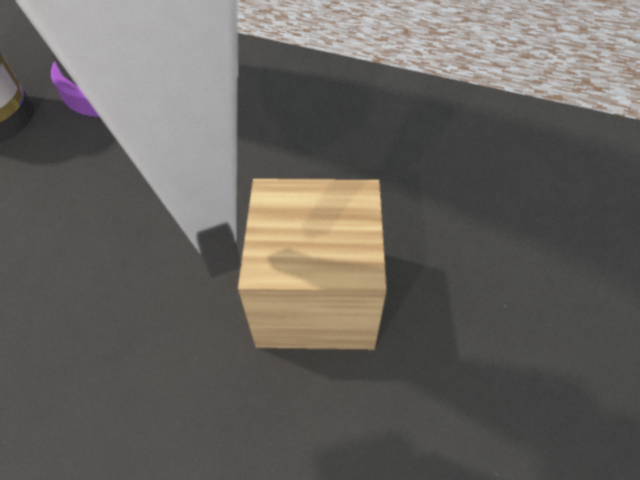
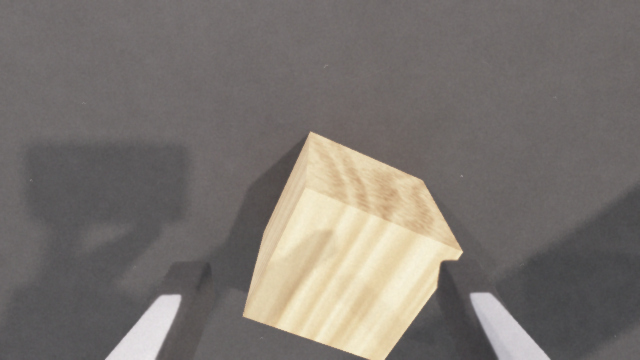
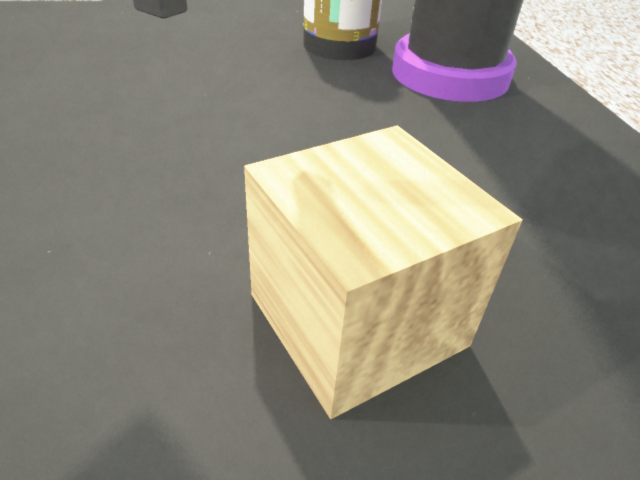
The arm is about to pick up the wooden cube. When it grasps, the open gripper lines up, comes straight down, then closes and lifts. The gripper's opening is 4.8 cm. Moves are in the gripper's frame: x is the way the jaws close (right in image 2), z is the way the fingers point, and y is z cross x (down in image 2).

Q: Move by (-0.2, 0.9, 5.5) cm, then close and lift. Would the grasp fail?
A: Yes
